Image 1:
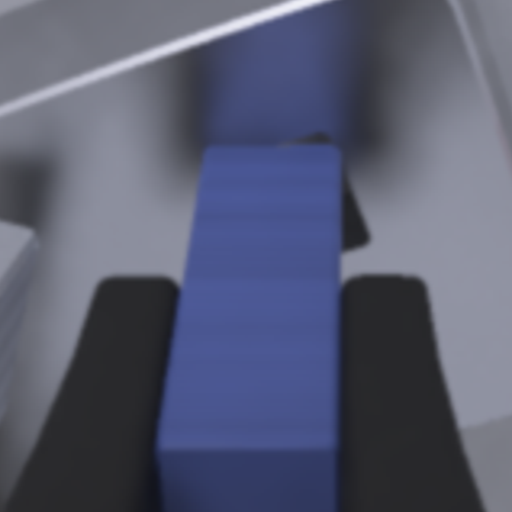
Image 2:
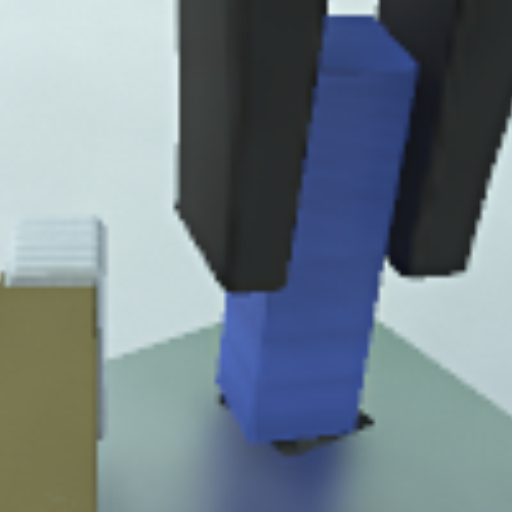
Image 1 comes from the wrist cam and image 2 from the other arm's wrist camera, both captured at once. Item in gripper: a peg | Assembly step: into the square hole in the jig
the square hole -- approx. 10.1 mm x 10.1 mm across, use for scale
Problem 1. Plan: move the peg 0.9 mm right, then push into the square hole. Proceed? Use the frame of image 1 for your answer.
No. Roll the peg 20 degrees counterclockwise, as seen from its rear end. Then make that move, and guide it straight in.
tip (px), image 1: (273, 203)
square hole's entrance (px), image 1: (286, 208)
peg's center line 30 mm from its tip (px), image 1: (253, 465)
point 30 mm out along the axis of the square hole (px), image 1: (269, 469)
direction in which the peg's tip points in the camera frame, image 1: [0.00, -0.62, 0.78]
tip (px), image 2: (284, 407)
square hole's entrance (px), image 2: (295, 410)
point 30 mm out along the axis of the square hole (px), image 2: (343, 97)
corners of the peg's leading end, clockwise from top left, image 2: (213, 380), (317, 369), (357, 434), (249, 446)
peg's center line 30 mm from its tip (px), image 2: (330, 93)
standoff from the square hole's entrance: 0.1 mm
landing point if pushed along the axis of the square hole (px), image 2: (283, 408)
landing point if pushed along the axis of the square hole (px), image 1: (273, 202)
